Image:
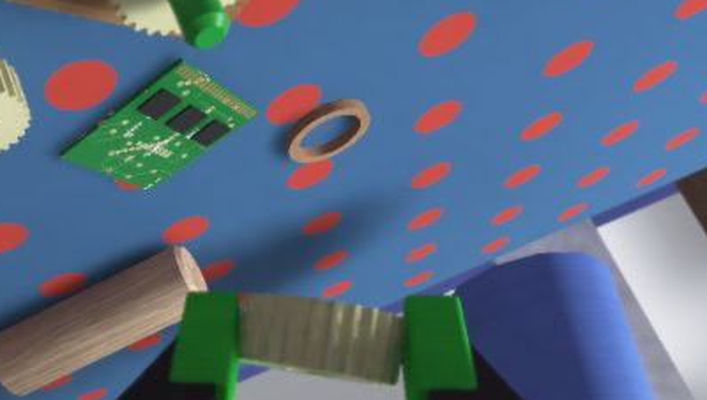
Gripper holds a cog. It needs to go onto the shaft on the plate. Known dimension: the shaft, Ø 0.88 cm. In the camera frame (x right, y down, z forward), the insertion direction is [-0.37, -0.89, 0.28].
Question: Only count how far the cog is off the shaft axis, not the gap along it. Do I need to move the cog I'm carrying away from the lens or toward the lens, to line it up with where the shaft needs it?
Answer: I need to move it toward the lens.
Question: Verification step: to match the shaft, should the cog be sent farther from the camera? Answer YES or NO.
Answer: NO
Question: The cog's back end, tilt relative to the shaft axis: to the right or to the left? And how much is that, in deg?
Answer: Left, 33 deg
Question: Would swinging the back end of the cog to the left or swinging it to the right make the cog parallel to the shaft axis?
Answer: Right
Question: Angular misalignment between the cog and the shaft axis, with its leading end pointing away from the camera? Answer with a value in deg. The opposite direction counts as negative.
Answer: -7
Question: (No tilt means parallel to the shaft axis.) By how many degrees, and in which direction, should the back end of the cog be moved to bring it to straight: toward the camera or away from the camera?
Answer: 7°, toward the camera
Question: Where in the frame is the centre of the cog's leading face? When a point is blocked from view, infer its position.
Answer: (325, 309)
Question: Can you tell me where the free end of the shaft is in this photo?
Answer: (210, 37)
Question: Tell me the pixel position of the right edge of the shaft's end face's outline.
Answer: (224, 30)
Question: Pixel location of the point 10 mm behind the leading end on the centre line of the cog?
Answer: (315, 366)
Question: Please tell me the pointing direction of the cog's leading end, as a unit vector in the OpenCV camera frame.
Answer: [0.17, -0.98, 0.09]
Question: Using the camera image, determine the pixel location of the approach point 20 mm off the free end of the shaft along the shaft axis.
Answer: (250, 127)
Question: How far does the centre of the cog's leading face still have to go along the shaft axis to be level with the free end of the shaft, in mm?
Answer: 52.6 mm
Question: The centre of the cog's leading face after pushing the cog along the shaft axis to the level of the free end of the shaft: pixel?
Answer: (218, 69)
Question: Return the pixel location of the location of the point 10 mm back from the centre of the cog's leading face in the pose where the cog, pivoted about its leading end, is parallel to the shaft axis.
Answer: (348, 361)
